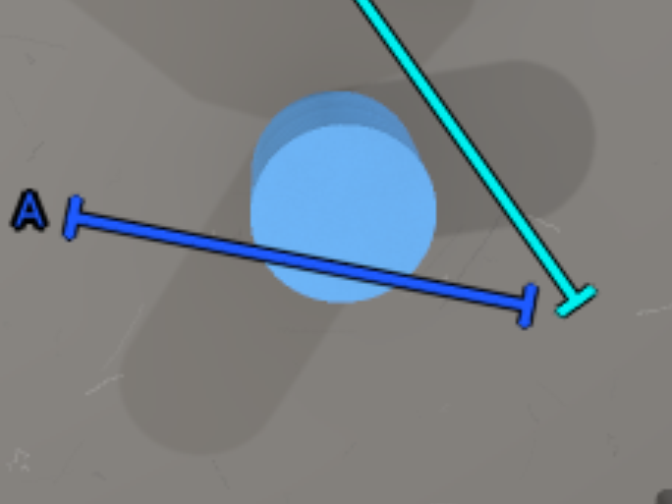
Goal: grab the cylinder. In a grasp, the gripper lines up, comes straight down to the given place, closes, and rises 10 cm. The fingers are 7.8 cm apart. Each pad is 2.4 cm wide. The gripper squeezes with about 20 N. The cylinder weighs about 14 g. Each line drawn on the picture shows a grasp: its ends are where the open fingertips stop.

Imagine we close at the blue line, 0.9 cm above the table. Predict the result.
It's held firmly, and lifts cleanly.
